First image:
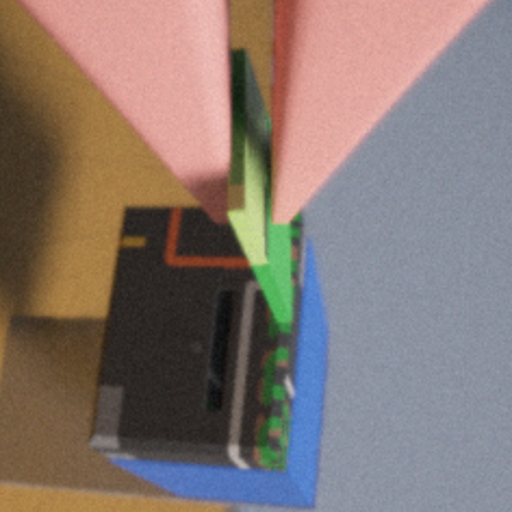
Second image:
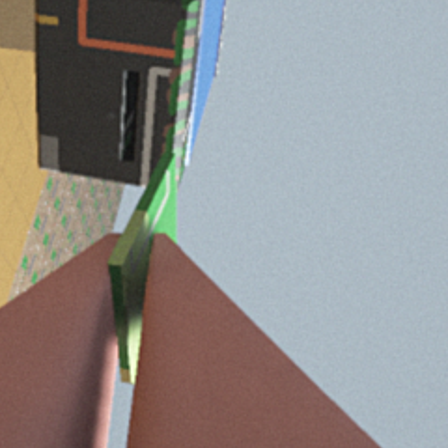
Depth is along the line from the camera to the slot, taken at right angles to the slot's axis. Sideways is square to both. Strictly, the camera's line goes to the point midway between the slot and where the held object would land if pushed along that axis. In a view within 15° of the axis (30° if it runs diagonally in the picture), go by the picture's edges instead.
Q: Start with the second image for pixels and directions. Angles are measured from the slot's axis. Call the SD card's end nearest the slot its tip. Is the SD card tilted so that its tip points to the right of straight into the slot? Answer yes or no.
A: yes

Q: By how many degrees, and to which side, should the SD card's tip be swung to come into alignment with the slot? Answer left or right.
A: 4 degrees, left

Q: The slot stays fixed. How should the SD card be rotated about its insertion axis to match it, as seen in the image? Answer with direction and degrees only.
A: clockwise 7 degrees

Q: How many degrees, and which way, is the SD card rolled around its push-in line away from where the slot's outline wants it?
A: 7° counterclockwise.

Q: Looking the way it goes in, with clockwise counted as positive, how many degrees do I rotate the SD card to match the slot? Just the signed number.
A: +7

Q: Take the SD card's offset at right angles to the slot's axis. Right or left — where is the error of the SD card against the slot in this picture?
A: Right

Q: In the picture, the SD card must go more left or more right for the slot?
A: More left

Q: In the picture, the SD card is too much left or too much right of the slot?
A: Too much right

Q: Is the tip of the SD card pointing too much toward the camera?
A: No

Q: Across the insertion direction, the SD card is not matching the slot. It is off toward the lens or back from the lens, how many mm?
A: Toward the lens, 8.5 mm.

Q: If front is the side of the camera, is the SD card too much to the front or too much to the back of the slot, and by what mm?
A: Too much to the front, 8.5 mm.

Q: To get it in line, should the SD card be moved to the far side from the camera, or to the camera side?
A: To the far side from the camera, 8.5 mm.
